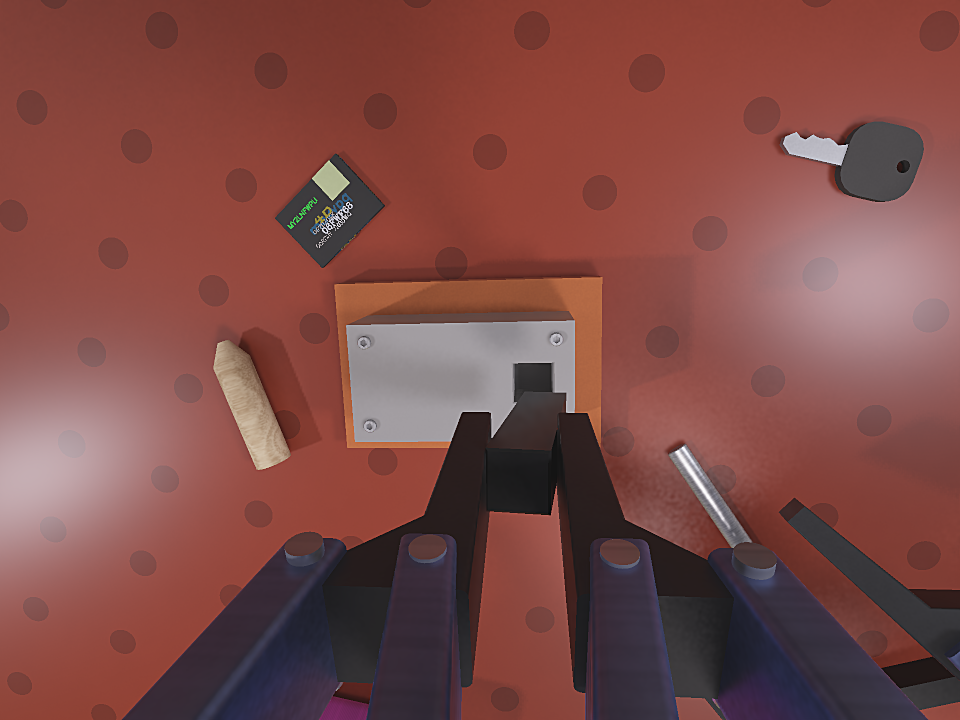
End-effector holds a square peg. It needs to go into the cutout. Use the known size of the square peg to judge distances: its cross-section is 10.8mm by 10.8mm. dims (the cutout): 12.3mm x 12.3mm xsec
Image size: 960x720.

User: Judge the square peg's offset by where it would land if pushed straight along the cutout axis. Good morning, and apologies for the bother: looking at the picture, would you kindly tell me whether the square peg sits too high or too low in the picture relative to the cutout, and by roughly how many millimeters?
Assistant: Too low, by 1 mm
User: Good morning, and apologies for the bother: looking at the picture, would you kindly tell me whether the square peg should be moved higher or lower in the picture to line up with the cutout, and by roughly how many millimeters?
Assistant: Higher, by 1 mm
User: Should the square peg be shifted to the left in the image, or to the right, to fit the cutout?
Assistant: It should be shifted to the left.
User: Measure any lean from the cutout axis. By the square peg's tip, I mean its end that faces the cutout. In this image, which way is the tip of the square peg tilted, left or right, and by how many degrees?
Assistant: Right, 6 degrees
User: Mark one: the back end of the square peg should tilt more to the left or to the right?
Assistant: right
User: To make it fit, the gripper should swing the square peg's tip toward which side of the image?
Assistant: Left
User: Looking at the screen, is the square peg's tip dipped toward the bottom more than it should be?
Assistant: Yes
